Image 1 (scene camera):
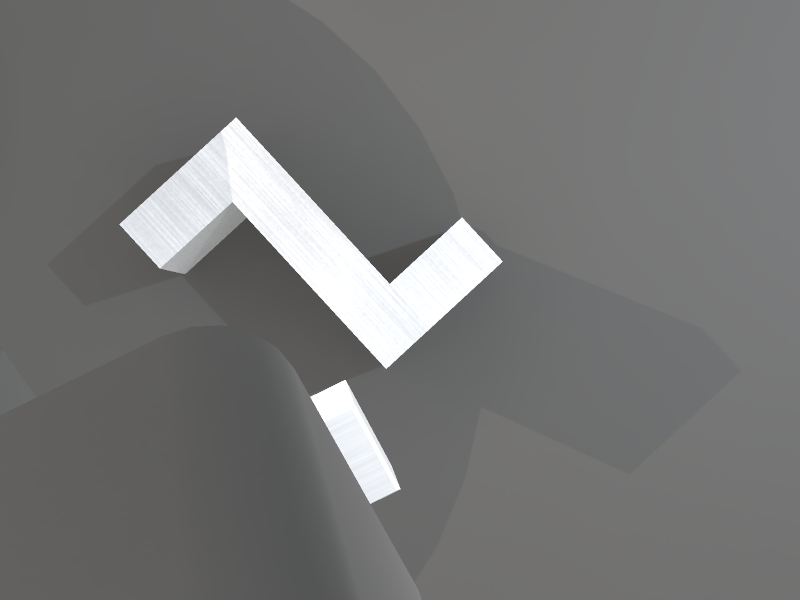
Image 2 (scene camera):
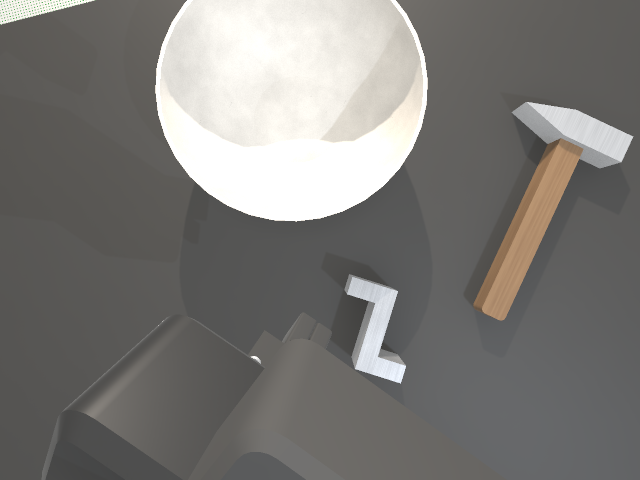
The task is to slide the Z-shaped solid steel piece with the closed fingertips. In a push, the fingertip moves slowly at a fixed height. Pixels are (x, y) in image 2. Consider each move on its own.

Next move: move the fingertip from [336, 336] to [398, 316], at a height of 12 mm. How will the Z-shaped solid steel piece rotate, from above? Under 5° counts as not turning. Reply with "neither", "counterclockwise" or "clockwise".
counterclockwise

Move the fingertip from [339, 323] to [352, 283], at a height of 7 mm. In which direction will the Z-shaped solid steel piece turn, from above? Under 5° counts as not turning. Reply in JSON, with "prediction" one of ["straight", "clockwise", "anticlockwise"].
{"prediction": "clockwise"}

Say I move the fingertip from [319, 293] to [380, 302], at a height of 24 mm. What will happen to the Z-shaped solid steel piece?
It slides, and turns clockwise by about 20° (seen from above).
